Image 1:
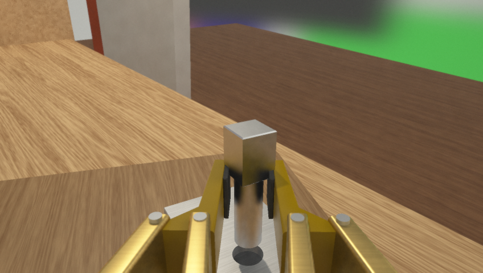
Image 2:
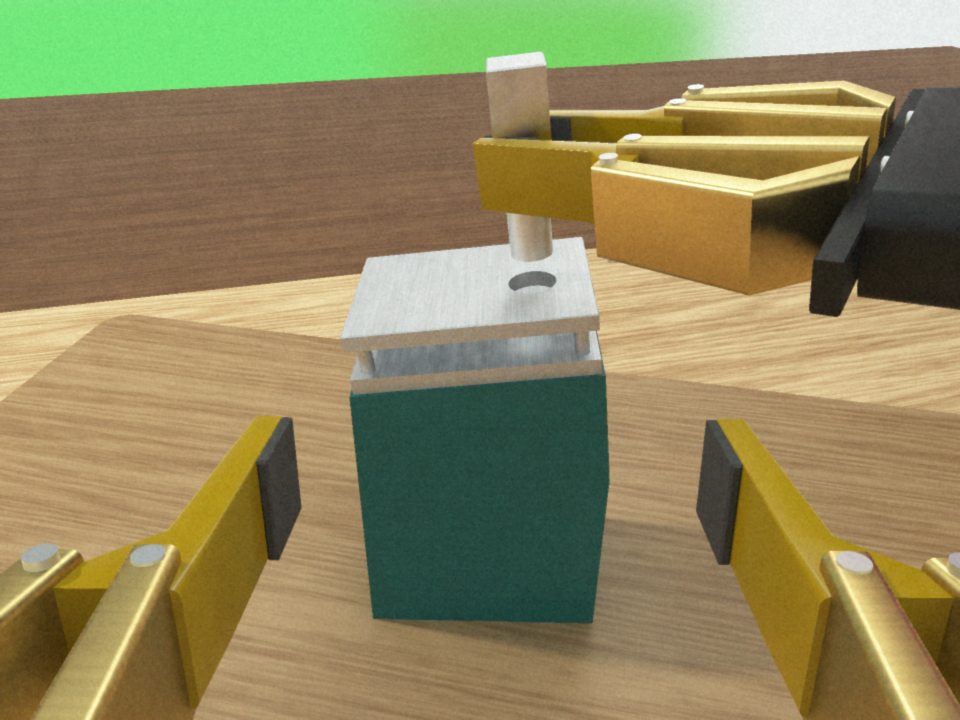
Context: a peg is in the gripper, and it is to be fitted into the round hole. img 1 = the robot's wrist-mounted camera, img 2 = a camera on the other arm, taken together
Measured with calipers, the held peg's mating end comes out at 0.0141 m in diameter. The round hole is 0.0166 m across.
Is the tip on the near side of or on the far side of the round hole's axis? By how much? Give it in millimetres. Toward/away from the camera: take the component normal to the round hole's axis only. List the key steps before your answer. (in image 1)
Image 1: tip at (247,238), round hole at (247,253)
Image 2: tip at (531,252), round hole at (532,281)
Let g be the gap along the axis, d the offset away from image 1's camera, and s the offset to the right in image 1
s ≈ 0.0 mm
In image 1 it looks 7.4 mm out along the axis: 0.73 g + 0.69 d = 7.4
In image 2 it looks 0.8 mm across the axis (right is positive): -0.85 d + 0.53 s = 0.8
Solving: g = 11.0 mm, d = -0.9 mm
Final answer: 0.9 mm to the near side
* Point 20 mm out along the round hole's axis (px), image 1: (248,223)
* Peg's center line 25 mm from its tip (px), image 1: (248,197)
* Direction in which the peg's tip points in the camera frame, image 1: [0.00, 0.92, 0.39]
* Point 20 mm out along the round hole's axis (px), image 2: (527,227)
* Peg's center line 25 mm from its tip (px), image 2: (525,180)
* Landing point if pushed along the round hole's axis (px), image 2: (534,282)
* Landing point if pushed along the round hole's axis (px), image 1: (247,255)
